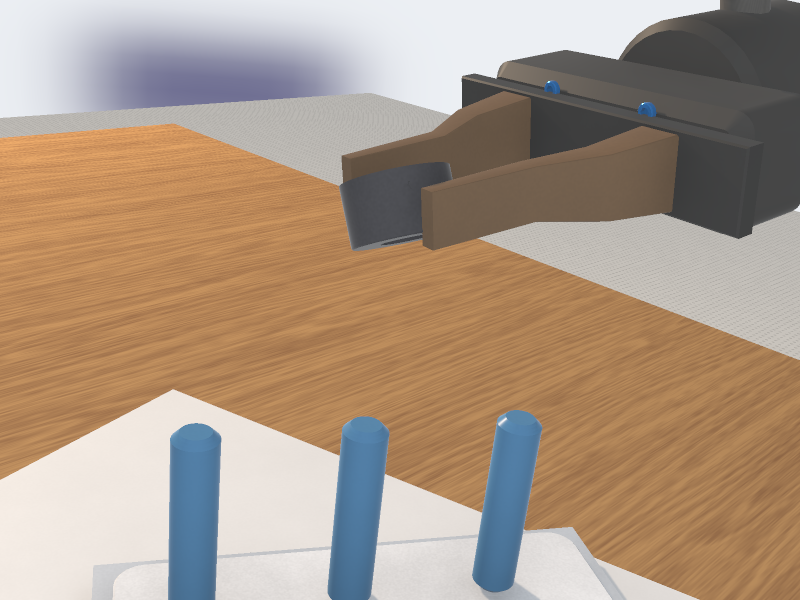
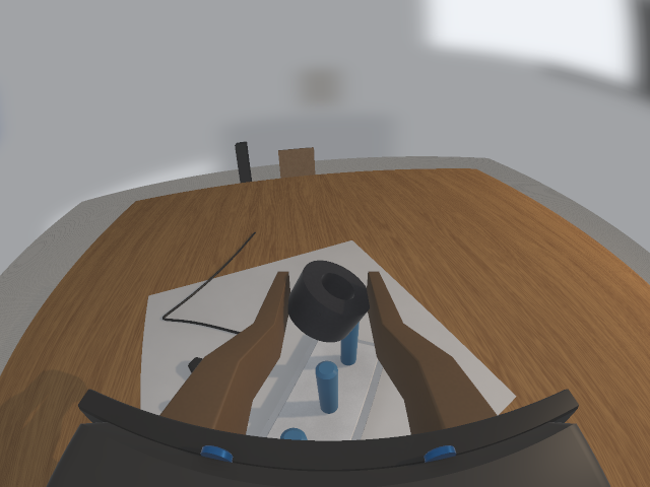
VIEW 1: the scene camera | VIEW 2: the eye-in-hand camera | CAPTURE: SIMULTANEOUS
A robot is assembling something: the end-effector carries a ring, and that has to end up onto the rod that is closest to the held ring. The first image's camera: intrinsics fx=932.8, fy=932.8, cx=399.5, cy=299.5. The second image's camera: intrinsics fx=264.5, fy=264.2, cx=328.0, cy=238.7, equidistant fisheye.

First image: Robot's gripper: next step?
Swing the ring's back end 18° right and 22° closer to the camera, pivoting on its leading end. Shift the ring 5 mm left and 3 mm closer to the camera. Then guide it straight on.
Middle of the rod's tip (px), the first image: (366, 424)
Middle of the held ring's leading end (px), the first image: (407, 239)
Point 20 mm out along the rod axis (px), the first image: (373, 353)
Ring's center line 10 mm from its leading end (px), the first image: (398, 198)
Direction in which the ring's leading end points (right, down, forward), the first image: [0.20, 0.98, 0.00]
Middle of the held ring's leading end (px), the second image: (319, 313)
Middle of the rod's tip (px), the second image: (326, 368)
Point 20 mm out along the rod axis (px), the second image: (324, 346)
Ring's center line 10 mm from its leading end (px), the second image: (331, 296)
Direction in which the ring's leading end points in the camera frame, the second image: [-0.44, 0.78, 0.44]
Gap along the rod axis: 49 mm
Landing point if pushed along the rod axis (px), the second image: (324, 377)
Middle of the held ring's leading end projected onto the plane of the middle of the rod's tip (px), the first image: (386, 421)
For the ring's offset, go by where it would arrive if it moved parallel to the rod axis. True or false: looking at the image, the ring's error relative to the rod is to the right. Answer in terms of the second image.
False
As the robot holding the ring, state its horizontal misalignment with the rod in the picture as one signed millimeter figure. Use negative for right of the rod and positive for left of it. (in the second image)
+1 mm
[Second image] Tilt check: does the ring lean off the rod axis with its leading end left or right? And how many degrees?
28° left
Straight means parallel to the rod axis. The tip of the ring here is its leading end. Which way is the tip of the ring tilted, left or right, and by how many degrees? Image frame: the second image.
Left, 28 degrees
